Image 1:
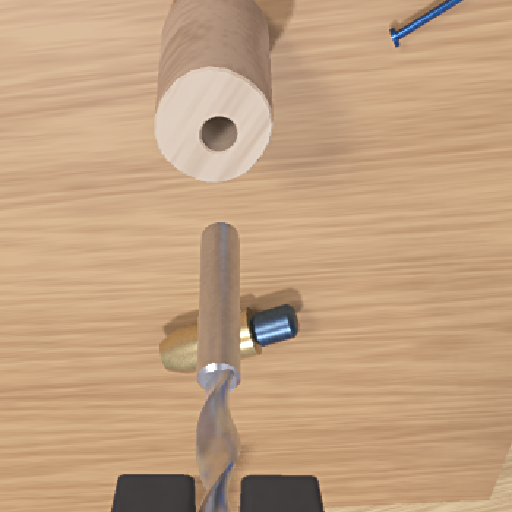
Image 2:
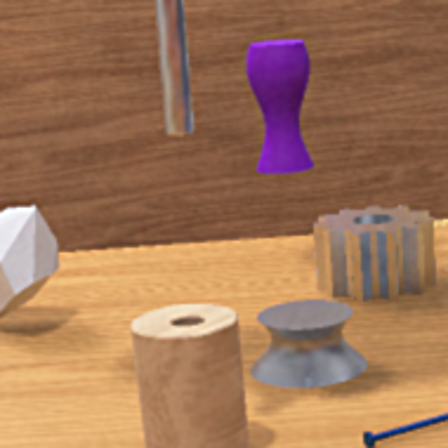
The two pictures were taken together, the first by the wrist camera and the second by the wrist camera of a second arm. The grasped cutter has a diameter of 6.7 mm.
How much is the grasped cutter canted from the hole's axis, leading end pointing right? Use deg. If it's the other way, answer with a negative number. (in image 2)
-0.1
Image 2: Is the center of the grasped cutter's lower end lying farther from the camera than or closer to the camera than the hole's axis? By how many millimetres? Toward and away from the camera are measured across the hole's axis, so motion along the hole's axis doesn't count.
Farther, 7.7 mm
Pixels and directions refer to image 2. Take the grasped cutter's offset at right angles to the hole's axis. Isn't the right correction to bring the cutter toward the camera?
Yes
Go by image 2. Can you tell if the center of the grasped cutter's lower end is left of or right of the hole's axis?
Right
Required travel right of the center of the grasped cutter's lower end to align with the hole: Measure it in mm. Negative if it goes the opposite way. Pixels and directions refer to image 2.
-2.1
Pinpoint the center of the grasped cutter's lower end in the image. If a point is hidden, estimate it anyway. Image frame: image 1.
(220,236)
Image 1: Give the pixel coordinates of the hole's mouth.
(219,135)
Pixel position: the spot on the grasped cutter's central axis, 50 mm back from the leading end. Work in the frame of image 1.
(217,474)
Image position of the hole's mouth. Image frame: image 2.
(188,320)
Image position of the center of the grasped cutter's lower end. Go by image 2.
(180,133)
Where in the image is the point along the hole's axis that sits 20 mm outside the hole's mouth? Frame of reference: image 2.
(179,236)
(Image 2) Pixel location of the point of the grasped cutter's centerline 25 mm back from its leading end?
(170,24)
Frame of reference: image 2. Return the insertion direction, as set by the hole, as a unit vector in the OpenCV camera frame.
[0.06, 0.96, 0.28]
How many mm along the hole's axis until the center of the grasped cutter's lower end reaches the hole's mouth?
42.1 mm
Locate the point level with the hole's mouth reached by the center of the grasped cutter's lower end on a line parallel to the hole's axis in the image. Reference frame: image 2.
(196,310)
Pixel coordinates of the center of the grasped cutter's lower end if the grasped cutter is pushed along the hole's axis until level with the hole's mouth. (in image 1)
(221,97)
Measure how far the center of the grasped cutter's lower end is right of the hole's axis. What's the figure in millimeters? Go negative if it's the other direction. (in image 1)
0.4
